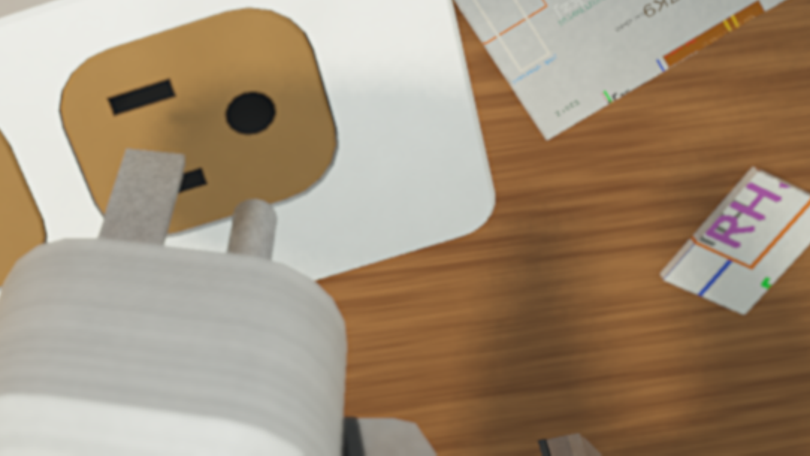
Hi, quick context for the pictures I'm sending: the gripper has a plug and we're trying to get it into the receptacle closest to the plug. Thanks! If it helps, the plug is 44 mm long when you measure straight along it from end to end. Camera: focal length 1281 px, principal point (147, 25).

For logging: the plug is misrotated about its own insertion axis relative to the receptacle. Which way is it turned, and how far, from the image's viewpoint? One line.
clockwise 18 degrees
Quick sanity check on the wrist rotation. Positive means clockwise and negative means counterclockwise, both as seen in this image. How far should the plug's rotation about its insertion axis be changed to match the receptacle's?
-18°
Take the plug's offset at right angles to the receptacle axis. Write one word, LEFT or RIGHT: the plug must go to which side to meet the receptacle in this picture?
RIGHT
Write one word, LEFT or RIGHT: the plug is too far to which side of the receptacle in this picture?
LEFT
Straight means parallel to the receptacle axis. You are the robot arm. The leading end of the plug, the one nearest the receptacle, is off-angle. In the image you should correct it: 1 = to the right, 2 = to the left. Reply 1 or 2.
2
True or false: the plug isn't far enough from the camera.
False
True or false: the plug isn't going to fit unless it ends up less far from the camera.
True
